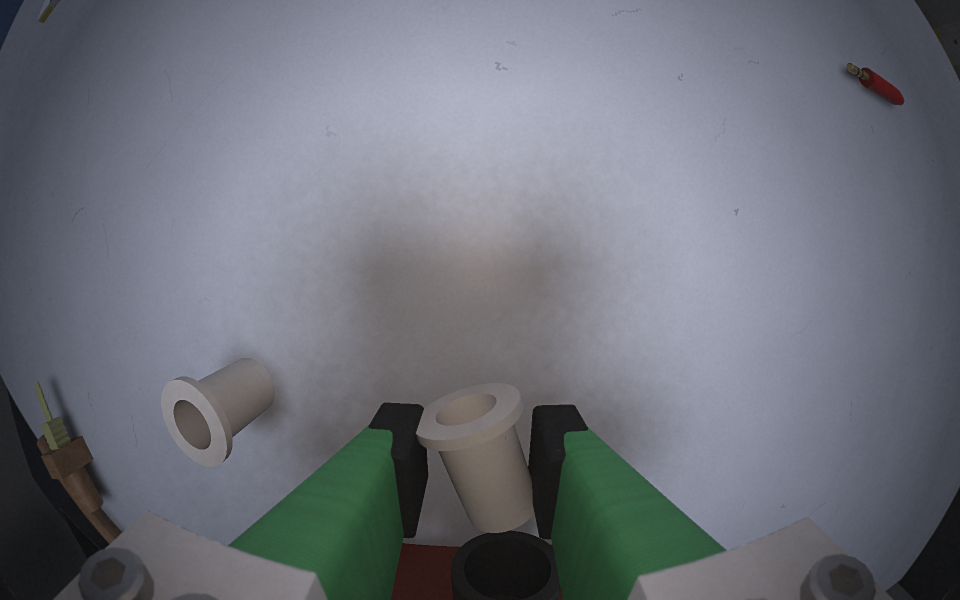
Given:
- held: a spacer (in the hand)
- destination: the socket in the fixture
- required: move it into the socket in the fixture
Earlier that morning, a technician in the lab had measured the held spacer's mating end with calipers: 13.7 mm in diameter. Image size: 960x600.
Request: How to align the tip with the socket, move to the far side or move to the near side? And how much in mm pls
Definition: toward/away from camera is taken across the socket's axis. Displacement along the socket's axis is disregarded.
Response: near side, 4 mm

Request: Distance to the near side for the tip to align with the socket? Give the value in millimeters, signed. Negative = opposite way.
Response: 4

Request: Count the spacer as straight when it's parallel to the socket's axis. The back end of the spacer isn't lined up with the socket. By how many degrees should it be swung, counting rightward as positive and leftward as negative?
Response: +18°

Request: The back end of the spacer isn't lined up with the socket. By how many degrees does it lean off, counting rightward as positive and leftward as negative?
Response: -18°

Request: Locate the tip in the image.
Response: (503,507)

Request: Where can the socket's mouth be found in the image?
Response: (507,567)

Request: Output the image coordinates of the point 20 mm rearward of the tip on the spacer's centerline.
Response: (470,422)

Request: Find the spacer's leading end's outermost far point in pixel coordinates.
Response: (504,485)

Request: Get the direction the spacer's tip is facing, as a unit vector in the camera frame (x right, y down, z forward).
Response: [0.29, 0.94, 0.15]

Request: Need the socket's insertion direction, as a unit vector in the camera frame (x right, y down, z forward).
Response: [-0.01, 0.99, 0.16]

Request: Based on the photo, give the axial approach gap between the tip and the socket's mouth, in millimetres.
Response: 14 mm

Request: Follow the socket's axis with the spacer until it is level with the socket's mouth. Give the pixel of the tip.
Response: (500,551)

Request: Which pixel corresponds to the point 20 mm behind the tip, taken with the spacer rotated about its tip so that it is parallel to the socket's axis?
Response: (507,418)
